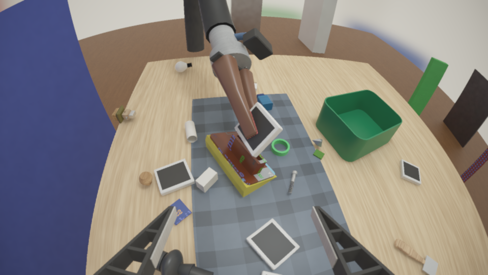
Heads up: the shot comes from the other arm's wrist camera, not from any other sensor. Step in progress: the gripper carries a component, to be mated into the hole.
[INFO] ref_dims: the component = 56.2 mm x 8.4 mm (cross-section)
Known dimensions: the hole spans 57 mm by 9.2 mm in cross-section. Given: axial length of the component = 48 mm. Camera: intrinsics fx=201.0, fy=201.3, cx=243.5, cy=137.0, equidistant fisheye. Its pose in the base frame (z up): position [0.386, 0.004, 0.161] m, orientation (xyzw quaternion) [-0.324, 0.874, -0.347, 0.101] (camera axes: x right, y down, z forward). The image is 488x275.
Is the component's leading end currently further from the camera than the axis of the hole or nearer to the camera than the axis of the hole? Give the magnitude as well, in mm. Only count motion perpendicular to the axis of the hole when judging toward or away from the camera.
Hard to tell from this view: somewhere between 45.0 mm nearer and 33.0 mm nearer. I'd look again from closer, or from another side.
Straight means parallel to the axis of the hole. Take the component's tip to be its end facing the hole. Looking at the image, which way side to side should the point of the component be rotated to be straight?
Right
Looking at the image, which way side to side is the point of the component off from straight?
Left
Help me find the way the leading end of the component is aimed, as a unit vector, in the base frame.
[0.26, 0.65, -0.71]
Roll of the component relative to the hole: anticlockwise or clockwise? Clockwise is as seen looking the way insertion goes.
clockwise
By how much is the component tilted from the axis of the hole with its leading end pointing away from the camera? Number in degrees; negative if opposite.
-14
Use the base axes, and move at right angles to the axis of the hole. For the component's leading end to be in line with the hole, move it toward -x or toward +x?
+x
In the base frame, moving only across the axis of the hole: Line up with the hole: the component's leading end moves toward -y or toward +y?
-y
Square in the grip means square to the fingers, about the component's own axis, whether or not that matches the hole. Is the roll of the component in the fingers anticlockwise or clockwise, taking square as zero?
clockwise
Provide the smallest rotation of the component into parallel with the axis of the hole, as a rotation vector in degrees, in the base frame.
[-19, 9, 2]
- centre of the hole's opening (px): x=249, y=147
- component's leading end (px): x=244, y=142
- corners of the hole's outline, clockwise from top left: x=236, y=135, x=240, y=135, x=262, y=159, x=258, y=160
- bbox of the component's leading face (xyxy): [234, 128, 255, 157]
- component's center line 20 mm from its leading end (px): x=254, y=130
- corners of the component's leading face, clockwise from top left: x=234, y=128, x=237, y=130, x=255, y=157, x=252, y=156
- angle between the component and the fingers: 69°
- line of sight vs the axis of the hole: 58°
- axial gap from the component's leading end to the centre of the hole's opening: 25.9 mm
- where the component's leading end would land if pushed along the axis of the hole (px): x=237, y=156
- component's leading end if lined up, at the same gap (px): x=256, y=133
